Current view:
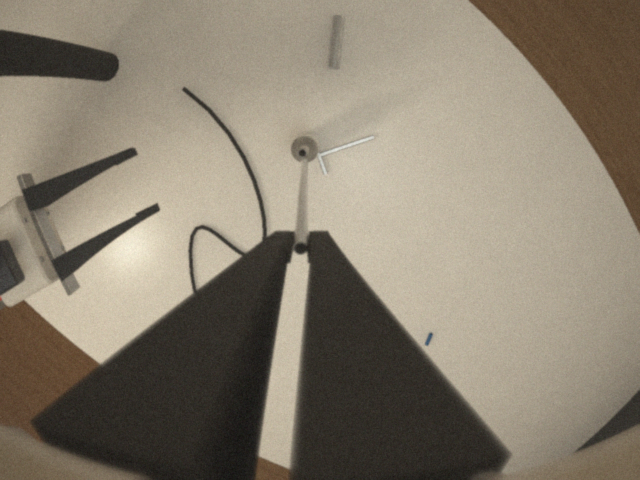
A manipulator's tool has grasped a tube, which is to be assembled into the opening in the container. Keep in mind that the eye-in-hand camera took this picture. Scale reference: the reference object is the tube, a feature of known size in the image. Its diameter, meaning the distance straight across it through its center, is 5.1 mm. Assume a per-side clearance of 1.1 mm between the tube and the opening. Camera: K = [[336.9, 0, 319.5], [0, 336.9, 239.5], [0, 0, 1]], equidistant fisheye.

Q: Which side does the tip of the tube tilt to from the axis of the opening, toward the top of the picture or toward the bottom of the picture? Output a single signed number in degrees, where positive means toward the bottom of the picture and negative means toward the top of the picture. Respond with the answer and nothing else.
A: -5

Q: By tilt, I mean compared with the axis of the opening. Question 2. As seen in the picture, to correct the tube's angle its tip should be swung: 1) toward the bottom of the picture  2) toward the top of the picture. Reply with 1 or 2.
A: 1

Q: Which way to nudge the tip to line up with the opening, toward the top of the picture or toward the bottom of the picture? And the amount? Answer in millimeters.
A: 2.0 mm up

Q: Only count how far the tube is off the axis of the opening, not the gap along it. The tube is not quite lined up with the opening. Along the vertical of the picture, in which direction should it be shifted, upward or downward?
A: Upward

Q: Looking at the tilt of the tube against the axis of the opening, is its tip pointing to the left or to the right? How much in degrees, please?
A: 2 deg left

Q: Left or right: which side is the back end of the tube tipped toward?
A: Right

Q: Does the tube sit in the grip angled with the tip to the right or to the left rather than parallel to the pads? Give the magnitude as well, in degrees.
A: 2 deg left

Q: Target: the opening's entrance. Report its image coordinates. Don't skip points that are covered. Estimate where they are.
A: [302, 152]

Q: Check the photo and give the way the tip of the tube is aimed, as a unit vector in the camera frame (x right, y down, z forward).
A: [-0.03, -0.41, 0.91]

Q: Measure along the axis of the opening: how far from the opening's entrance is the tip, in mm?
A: Can't tell exactly when looking along the axis: about 56 to 89 mm. A side view would settle it.

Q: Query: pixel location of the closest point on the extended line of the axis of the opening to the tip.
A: [297, 159]

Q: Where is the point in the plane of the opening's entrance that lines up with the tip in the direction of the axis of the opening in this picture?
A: [307, 155]

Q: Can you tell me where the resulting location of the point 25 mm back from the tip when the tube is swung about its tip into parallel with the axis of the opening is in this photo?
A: [302, 166]
